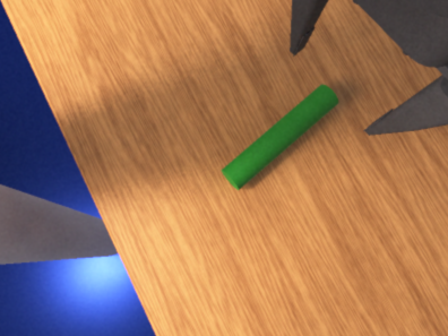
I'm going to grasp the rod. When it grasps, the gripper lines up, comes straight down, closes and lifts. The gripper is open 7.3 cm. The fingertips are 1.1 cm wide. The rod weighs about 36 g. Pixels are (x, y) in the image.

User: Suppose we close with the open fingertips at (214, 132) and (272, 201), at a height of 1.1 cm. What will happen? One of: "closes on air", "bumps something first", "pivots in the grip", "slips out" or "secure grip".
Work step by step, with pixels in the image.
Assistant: Way in: clear.
The fingers overlap it by 1.0 cm from their tips.
Width at the pads: 2.1 cm
Once gripped, the pads press on it about 5° from head-on.
Weight: about 36 g
Center of mass: (280, 136), 4.0 cm horizontally from the middle of where it's gripped
The pads can hold that.
Answer: secure grip
